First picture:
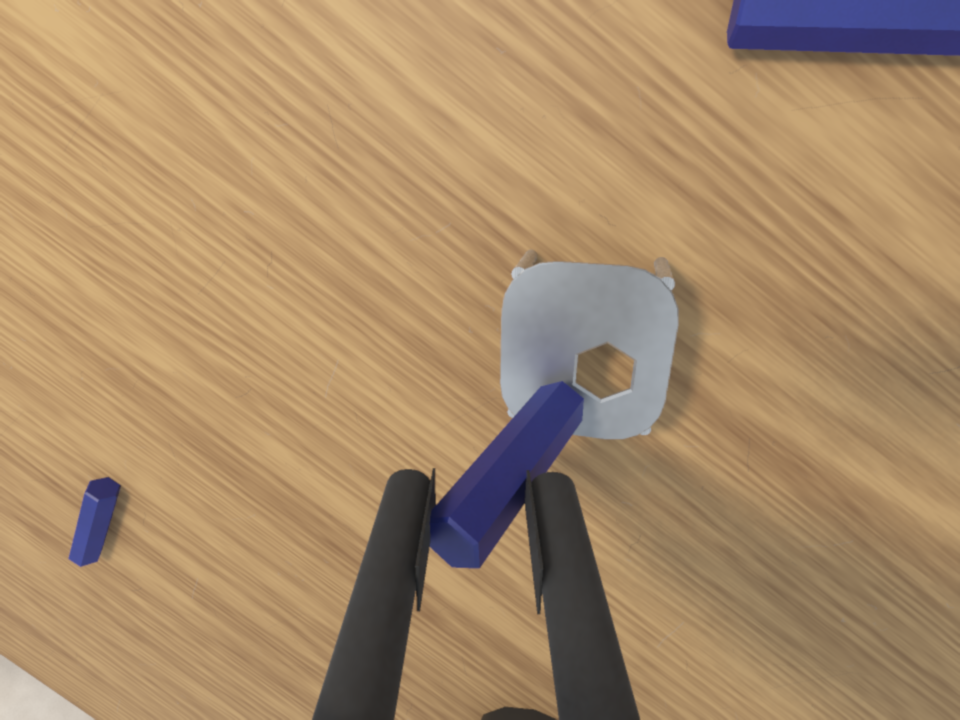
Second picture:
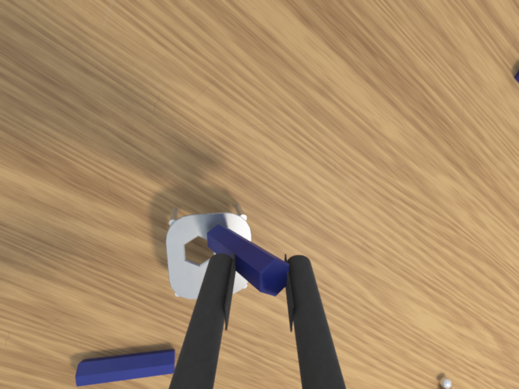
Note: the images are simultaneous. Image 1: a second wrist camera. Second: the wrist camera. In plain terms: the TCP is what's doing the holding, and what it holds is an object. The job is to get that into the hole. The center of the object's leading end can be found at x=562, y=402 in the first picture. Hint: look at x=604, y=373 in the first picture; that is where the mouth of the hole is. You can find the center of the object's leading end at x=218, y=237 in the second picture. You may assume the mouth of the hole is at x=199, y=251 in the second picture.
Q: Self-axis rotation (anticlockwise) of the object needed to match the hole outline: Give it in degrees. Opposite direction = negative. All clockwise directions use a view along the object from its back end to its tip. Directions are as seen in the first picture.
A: 0
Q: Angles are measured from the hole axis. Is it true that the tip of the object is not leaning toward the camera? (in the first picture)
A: No
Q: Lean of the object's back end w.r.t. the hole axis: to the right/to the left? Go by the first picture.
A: Left
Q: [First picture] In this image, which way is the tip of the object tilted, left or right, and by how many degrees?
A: Right, 17 degrees
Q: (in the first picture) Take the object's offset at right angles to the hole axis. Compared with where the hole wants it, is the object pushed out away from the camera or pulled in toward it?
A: Pushed out
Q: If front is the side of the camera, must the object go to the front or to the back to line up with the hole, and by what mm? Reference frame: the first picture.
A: To the front, 11.9 mm.
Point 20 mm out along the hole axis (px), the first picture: x=601, y=400
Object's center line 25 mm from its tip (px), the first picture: x=531, y=441
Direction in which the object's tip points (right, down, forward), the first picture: [0.52, -0.44, 0.73]
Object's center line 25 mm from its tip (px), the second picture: x=233, y=248
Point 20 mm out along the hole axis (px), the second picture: x=199, y=265
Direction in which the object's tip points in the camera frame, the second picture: [-0.49, -0.13, 0.86]
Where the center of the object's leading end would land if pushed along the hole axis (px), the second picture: x=217, y=234
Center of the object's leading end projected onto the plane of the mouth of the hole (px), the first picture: x=563, y=396
